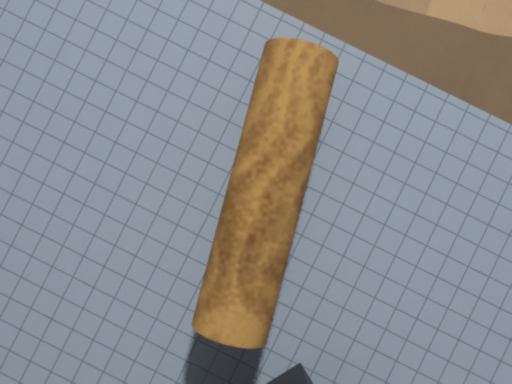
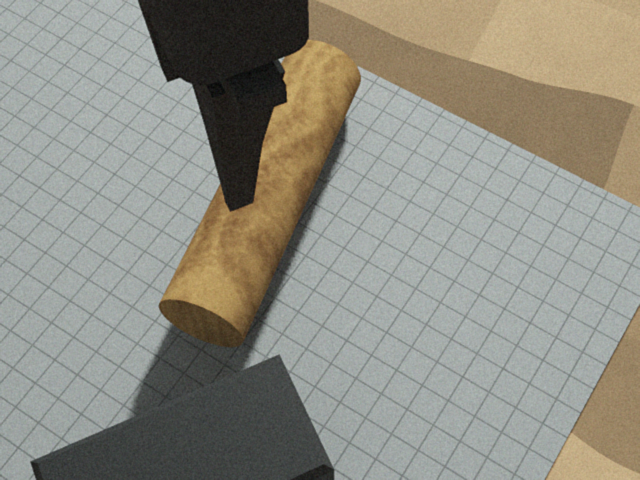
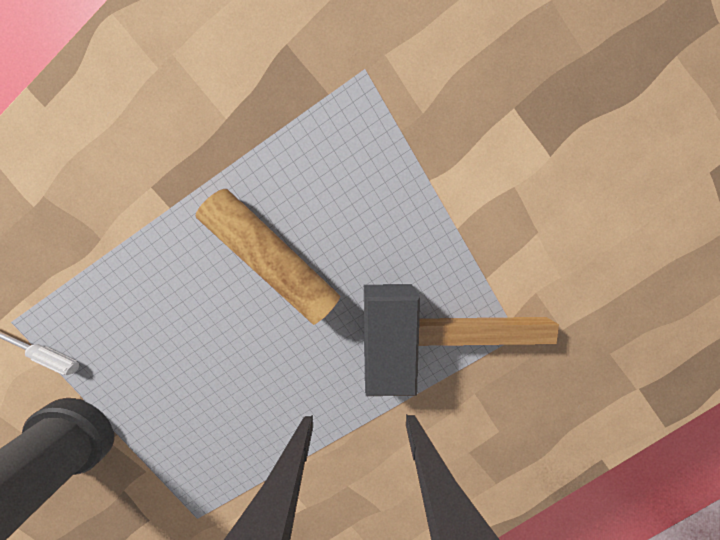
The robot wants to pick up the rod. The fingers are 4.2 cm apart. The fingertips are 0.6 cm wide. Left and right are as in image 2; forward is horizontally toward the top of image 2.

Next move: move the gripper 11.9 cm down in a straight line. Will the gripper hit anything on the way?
No
